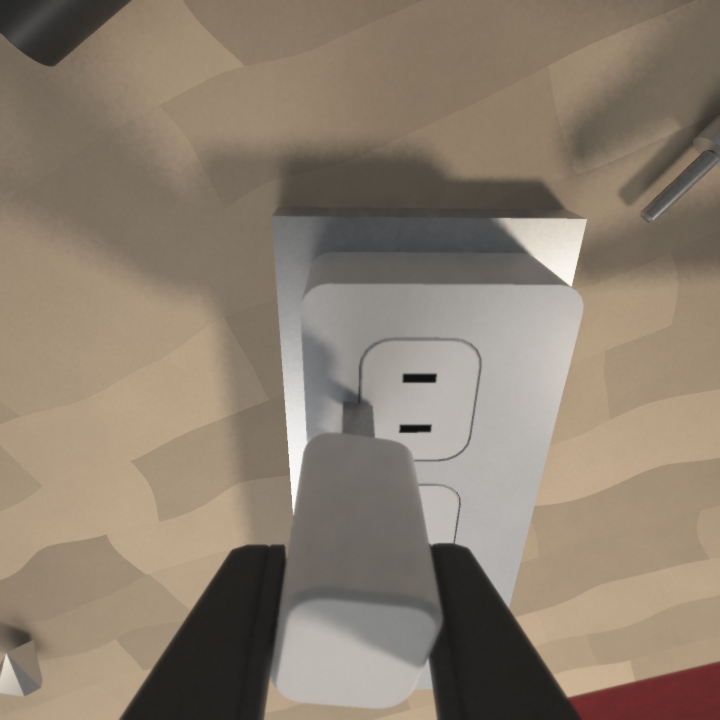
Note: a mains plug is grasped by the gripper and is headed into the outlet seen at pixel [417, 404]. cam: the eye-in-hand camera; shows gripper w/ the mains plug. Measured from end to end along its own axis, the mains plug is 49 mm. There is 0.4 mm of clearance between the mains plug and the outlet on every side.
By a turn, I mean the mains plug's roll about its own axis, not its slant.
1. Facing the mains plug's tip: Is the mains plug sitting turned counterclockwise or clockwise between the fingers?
Counterclockwise

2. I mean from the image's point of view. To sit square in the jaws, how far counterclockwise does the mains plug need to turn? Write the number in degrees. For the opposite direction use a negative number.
10

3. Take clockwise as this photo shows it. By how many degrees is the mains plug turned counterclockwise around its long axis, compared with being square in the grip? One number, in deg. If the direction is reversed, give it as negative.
-10

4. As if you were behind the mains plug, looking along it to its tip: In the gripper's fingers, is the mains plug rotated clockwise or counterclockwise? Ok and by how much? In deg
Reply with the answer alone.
Clockwise, 10°
